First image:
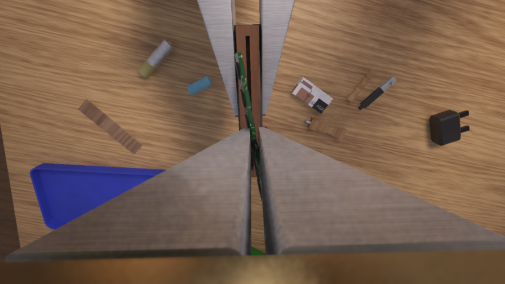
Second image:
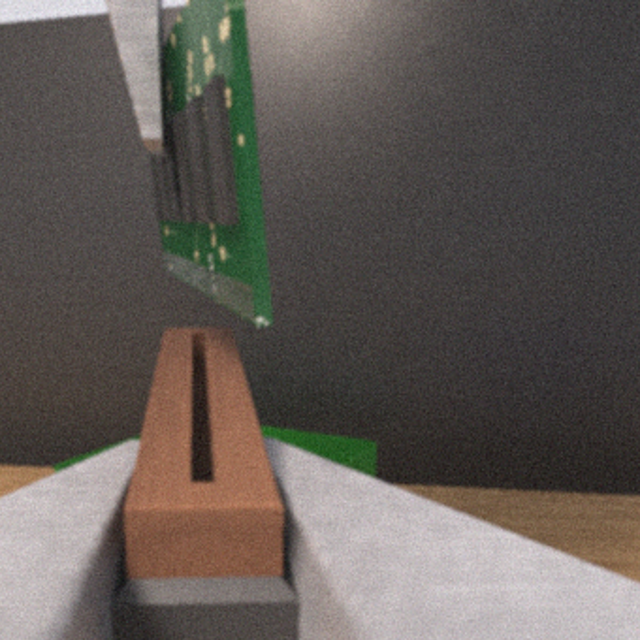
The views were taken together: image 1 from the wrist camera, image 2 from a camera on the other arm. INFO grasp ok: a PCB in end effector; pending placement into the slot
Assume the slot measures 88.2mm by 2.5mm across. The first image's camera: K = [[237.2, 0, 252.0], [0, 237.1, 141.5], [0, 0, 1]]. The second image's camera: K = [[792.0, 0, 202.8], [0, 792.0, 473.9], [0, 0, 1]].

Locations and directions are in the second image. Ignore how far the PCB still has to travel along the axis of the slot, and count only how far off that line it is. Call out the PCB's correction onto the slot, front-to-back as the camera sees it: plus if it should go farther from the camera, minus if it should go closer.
-9.4 mm

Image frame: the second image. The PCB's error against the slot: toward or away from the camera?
Away

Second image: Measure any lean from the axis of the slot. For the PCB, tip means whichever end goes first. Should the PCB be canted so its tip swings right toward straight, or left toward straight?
Left
